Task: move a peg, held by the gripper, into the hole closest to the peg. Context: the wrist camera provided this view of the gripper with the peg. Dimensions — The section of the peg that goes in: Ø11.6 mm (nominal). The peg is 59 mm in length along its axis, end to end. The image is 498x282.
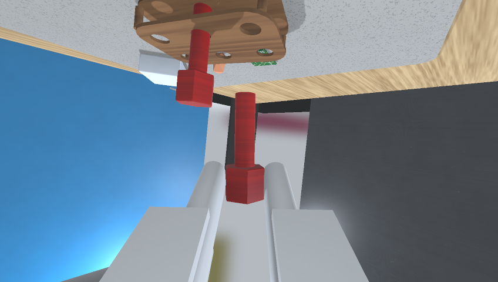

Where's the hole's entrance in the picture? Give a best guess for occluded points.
[250, 29]
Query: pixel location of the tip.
[245, 94]
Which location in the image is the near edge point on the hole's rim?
[251, 22]
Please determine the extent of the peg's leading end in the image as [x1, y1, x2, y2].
[235, 91, 255, 96]
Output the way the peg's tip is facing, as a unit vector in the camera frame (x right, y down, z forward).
[0.01, -1.00, -0.03]
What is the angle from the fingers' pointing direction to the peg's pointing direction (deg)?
67°
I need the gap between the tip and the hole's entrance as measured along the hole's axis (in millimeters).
36.6 mm
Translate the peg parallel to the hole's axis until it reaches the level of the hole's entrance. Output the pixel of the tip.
[251, 29]
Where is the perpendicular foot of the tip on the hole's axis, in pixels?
[244, 94]
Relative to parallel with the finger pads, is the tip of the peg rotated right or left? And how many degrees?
0°
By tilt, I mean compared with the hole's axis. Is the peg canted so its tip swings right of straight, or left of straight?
Left
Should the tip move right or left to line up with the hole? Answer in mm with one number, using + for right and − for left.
-0.7
